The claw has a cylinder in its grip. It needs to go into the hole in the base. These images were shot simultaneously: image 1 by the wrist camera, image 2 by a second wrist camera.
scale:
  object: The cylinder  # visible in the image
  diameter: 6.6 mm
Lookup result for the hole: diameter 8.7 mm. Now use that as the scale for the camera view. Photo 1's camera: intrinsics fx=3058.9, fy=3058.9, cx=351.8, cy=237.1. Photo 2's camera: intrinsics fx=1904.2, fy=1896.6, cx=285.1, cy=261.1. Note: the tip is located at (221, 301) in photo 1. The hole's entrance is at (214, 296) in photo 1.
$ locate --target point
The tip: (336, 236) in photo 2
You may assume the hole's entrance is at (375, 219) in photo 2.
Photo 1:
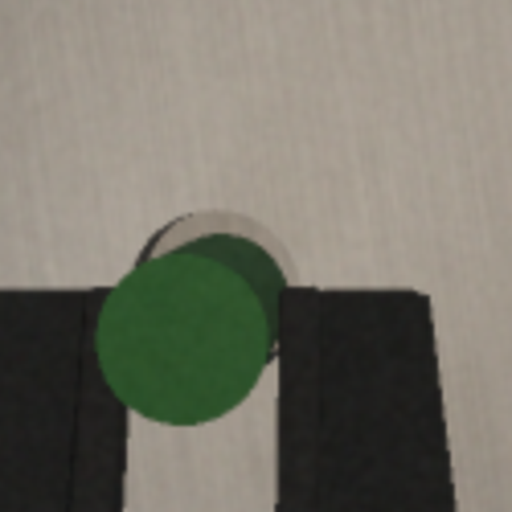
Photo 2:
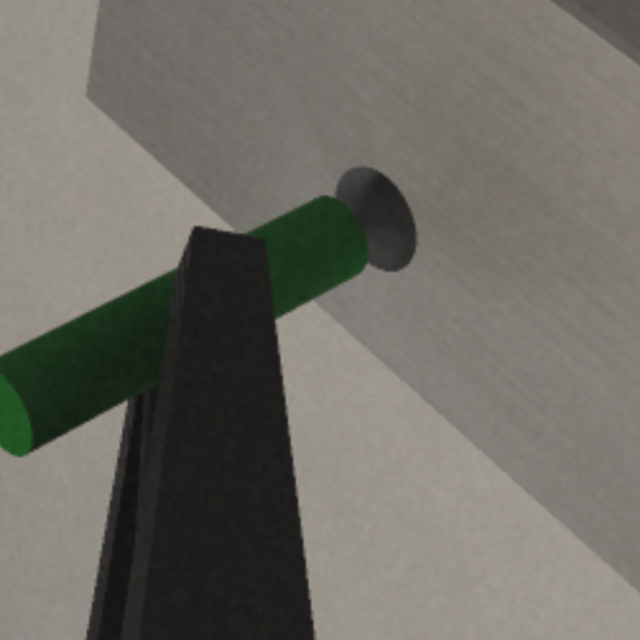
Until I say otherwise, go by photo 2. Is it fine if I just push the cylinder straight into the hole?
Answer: Yes. It's lined up and straight, so guide it straight in.
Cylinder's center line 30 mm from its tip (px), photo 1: (183, 338)
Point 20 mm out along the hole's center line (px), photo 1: (193, 316)
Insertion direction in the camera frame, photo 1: [0.00, -0.02, 1.00]
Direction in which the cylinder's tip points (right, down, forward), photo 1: [0.01, -0.03, 1.00]
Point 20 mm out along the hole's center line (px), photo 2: (177, 320)
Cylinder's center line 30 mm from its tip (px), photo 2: (13, 404)
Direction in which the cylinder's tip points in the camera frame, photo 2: [0.72, -0.38, 0.58]
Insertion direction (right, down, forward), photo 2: [0.72, -0.37, 0.58]
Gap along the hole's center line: 4 mm
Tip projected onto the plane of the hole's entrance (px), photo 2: (377, 215)
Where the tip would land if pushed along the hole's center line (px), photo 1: (225, 297)
